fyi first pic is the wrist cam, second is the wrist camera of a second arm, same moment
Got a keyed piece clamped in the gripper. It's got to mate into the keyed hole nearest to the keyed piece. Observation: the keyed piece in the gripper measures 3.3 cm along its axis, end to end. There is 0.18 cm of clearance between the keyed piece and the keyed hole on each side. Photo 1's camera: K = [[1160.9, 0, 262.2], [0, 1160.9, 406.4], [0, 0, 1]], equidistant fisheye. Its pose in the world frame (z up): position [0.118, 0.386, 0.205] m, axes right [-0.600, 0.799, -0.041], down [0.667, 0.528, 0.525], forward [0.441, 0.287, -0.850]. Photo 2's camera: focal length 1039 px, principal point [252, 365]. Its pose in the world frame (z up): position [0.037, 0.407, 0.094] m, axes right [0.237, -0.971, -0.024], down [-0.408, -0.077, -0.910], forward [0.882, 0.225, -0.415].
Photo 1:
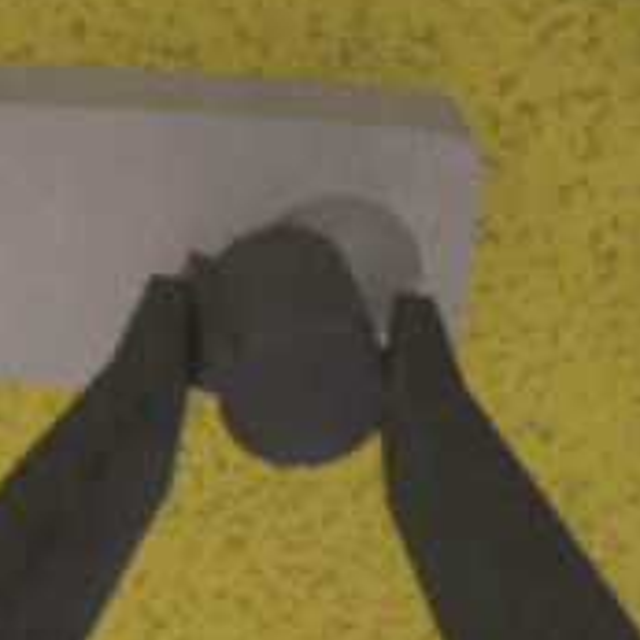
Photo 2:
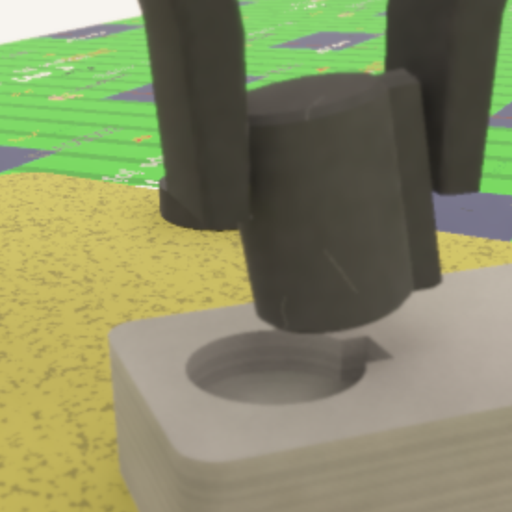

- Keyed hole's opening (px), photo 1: [338, 272]
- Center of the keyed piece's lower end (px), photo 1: [277, 290]
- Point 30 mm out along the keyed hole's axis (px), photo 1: [341, 358]
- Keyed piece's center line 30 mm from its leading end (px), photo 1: [305, 390]
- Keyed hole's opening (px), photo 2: [275, 364]
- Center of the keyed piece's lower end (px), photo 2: [334, 302]
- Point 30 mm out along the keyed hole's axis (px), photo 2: [272, 176]
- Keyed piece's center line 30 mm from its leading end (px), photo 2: [303, 112]
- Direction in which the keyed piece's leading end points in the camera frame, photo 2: [0.19, 0.88, 0.43]
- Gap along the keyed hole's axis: 9.0 mm
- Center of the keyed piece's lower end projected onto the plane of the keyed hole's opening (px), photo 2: [334, 354]
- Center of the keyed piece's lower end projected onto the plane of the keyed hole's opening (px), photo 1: [279, 267]
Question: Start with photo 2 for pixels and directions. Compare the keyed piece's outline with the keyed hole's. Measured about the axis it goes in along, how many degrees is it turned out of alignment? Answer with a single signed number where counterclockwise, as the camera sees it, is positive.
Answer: -17 degrees
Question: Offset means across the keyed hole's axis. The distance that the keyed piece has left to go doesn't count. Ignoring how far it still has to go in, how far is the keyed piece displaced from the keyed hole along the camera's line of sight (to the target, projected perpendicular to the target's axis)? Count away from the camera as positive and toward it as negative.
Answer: +3.8 mm
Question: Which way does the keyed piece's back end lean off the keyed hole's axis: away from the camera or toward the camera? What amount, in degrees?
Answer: Toward, 2 deg
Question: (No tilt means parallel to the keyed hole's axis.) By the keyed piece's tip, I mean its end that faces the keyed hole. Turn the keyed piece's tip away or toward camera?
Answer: toward
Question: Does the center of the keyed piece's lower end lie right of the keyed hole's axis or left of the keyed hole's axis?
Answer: Right
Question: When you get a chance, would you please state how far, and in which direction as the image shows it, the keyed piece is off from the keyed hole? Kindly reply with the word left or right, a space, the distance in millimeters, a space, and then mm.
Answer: right 9.3 mm
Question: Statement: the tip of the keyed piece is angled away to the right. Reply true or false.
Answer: true
